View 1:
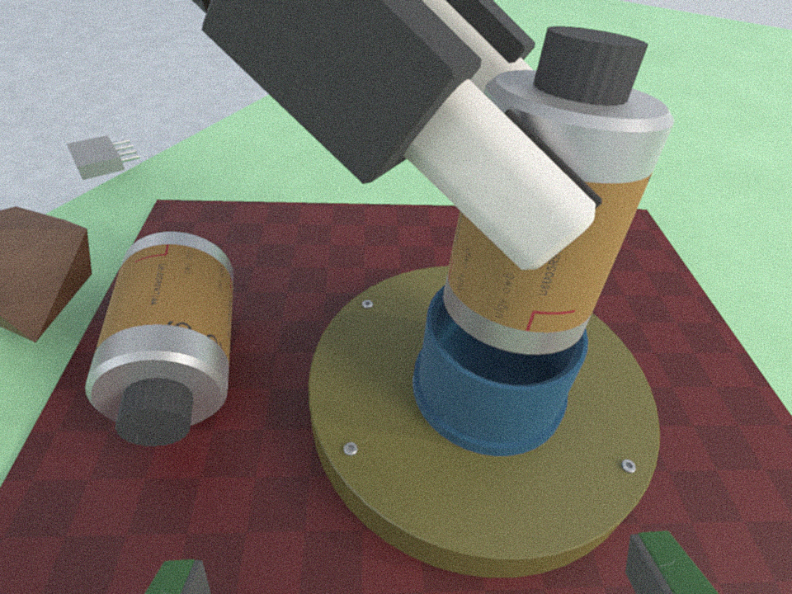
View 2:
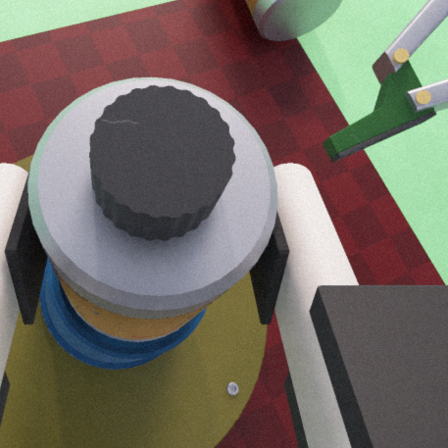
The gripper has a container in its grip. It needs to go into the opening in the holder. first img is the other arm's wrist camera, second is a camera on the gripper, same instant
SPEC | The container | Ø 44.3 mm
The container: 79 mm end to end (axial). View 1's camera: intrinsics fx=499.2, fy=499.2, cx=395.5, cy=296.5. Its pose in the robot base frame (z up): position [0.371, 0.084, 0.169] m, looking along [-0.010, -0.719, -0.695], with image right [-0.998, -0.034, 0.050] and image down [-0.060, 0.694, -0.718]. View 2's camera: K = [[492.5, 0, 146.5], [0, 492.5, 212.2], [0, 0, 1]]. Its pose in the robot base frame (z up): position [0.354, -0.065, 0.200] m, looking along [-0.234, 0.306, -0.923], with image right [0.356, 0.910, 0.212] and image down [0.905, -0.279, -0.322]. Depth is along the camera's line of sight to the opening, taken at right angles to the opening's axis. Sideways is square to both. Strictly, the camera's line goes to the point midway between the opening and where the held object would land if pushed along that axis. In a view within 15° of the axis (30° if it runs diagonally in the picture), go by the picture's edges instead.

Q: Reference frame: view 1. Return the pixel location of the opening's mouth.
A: [506, 324]

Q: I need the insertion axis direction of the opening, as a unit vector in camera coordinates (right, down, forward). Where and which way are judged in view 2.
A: [-0.21, 0.32, 0.92]

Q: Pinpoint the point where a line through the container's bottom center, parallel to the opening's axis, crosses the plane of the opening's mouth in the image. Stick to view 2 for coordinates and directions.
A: [132, 271]

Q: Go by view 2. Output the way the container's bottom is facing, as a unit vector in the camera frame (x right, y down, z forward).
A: [-0.07, 0.33, 0.94]

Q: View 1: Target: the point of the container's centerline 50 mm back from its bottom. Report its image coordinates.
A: [558, 158]

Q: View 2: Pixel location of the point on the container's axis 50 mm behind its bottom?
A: [148, 211]

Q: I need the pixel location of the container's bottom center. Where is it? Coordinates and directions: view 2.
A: [136, 266]

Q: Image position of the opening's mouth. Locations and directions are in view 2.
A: [132, 272]

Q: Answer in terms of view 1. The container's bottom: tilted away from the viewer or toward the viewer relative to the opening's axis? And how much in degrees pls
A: Toward, 8 degrees

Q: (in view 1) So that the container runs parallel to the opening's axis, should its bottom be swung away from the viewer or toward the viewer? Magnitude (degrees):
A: Away, 8 degrees

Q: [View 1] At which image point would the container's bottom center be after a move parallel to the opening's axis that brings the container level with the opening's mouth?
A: [507, 324]

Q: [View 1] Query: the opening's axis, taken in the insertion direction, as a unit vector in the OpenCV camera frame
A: [-0.05, 0.72, 0.69]

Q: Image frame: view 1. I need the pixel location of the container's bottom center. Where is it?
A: [511, 310]

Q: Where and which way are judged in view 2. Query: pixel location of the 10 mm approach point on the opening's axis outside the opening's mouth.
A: [138, 264]

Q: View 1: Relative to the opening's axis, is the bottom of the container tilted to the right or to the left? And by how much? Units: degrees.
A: 0 degrees

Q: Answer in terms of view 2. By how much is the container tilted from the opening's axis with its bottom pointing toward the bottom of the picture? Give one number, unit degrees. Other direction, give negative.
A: 0
